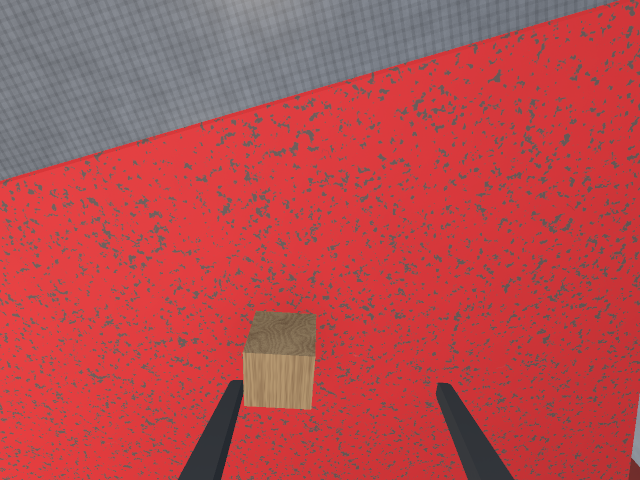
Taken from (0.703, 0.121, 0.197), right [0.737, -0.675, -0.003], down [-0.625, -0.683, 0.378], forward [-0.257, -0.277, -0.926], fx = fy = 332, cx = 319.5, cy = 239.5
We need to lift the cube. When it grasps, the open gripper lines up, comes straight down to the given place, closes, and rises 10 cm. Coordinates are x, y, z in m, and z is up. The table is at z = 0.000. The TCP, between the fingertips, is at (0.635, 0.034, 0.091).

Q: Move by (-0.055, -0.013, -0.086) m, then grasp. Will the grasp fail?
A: No.

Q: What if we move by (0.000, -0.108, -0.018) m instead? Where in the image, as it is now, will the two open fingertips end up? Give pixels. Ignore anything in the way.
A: (392, 467) and (536, 469)

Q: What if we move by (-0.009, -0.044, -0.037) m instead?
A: (303, 385) and (446, 387)
